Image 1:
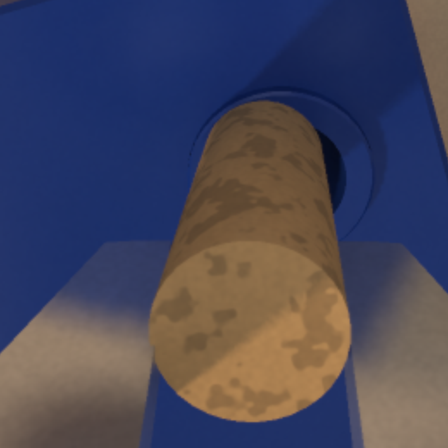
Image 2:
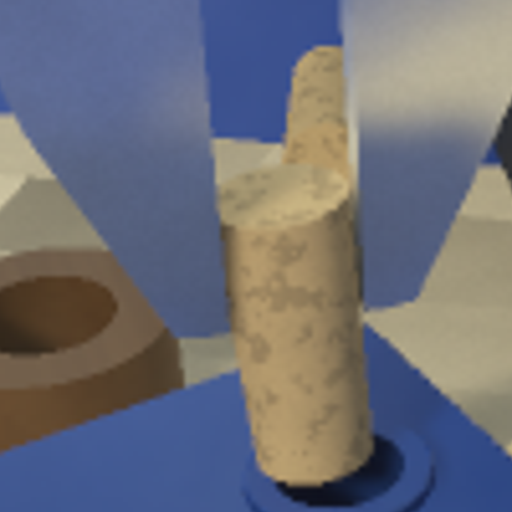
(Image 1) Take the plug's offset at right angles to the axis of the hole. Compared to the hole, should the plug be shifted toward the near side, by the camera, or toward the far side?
Toward the far side, 3.8 mm.
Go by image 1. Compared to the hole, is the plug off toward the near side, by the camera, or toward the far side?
Toward the near side, 3.8 mm.
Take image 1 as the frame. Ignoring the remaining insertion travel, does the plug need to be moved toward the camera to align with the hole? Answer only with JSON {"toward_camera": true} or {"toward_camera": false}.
{"toward_camera": false}
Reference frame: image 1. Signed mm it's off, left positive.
2.3 mm
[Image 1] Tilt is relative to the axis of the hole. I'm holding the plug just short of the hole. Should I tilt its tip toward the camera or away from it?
Toward the camera.
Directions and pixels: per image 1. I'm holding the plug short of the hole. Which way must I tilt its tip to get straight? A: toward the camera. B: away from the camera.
A
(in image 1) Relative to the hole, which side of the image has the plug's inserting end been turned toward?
Right
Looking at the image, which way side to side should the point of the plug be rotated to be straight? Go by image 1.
Left
